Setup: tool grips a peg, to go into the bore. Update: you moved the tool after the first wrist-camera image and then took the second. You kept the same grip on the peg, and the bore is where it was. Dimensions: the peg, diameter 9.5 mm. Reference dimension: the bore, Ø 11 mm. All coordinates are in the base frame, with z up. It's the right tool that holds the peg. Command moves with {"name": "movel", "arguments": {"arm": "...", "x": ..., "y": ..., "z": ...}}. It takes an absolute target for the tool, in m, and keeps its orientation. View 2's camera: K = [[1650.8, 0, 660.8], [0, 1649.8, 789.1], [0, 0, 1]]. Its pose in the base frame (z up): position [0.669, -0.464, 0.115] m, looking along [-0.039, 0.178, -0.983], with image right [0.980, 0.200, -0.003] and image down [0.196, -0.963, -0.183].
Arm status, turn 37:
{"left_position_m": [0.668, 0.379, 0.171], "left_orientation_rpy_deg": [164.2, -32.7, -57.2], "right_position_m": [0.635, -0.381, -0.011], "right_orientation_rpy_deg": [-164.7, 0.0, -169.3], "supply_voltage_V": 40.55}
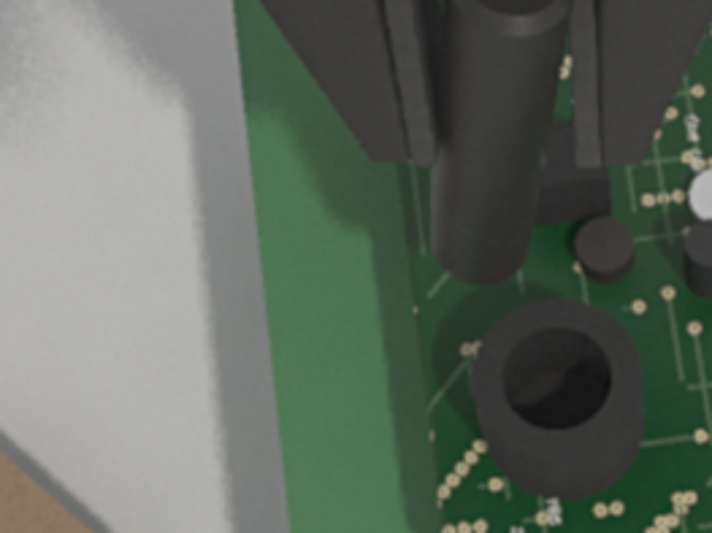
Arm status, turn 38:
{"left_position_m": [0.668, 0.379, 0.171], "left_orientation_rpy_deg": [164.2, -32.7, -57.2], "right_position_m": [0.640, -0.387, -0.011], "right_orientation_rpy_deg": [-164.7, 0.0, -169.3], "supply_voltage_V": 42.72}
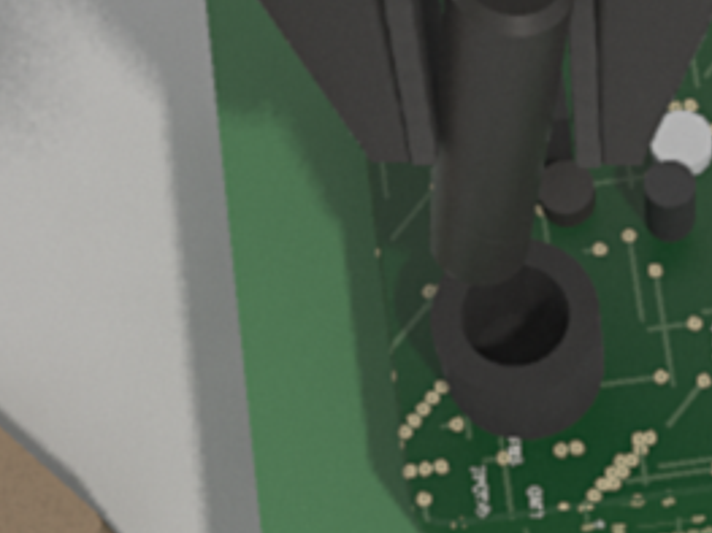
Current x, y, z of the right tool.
[0.640, -0.387, -0.011]
